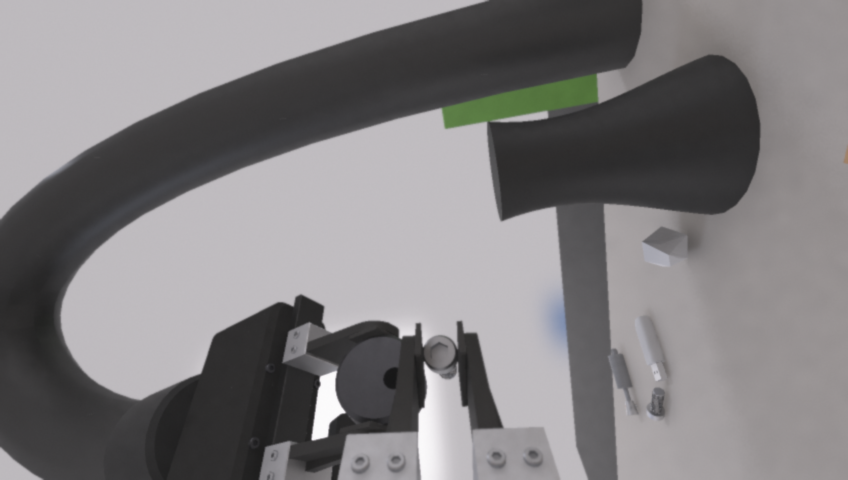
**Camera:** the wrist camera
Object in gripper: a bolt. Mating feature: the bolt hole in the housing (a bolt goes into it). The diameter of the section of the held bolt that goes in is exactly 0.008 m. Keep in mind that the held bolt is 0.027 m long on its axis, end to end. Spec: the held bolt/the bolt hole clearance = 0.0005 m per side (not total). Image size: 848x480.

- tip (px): [447, 369]
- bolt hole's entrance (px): [394, 378]
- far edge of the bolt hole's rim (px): [391, 367]
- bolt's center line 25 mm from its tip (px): [440, 353]
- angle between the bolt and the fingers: 56°
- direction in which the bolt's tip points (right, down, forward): [0.16, 0.50, 0.85]
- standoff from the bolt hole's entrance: 0.7 mm
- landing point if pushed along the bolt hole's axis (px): [447, 370]
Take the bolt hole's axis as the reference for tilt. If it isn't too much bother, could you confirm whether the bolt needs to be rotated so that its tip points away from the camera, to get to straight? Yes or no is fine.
No
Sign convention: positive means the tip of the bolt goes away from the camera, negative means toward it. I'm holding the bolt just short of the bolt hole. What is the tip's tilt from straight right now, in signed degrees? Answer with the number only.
6
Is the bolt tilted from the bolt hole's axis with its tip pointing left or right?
right
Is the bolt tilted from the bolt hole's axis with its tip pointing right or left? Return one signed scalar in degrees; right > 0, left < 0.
5
